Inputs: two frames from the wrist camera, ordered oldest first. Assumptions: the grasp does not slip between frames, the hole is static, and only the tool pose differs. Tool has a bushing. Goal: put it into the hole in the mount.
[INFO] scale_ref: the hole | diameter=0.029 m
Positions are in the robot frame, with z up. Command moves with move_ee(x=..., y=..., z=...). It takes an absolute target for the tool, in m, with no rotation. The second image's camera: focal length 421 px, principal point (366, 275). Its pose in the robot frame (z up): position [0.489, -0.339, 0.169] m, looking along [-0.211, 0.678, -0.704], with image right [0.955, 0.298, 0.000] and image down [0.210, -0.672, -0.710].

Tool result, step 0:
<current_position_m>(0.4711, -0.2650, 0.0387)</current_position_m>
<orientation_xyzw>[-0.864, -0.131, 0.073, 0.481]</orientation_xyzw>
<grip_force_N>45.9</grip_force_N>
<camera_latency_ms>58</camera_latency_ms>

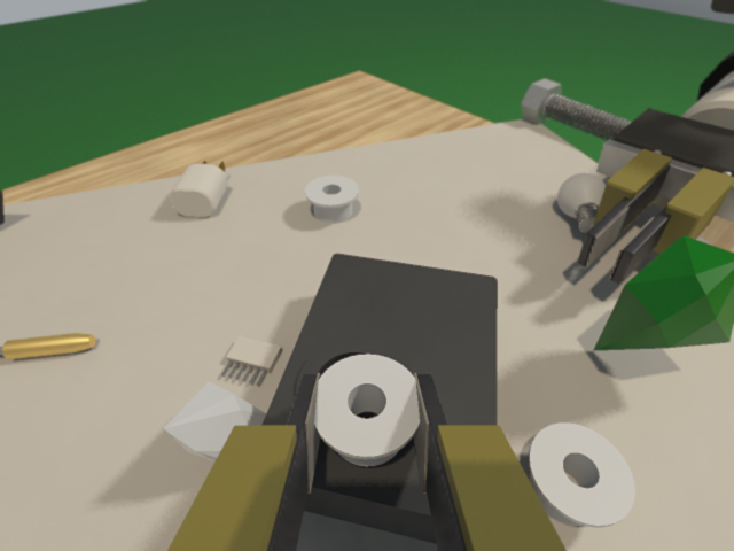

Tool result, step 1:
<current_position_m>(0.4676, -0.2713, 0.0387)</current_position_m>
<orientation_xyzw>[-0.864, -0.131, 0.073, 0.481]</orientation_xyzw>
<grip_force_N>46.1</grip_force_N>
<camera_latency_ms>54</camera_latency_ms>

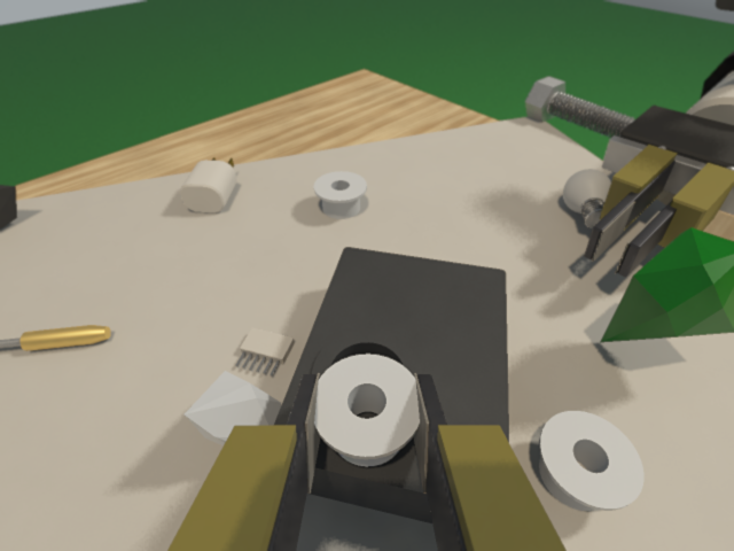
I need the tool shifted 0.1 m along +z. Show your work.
Now at (0.4676, -0.2713, 0.0387)
Move by (0.0000, 0.0000, 0.1000)
x: 0.4676 + 0.0000 = 0.4676
y: -0.2713 + 0.0000 = -0.2713
z: 0.0387 + 0.1000 = 0.1387
=> move_ee(x=0.4676, y=-0.2713, z=0.1387)
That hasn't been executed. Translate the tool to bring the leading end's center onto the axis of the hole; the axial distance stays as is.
move_ee(x=0.4605, y=-0.2493, z=0.0387)
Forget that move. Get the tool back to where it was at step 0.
move_ee(x=0.4711, y=-0.2650, z=0.0387)
